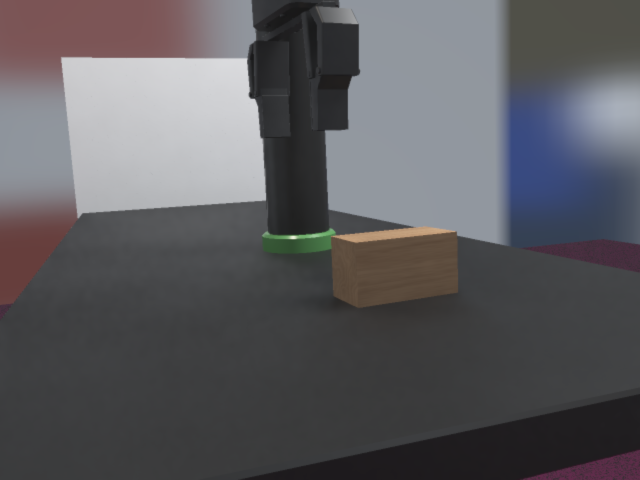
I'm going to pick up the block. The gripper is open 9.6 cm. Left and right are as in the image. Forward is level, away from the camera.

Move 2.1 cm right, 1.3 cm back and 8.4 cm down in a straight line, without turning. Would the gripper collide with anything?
No
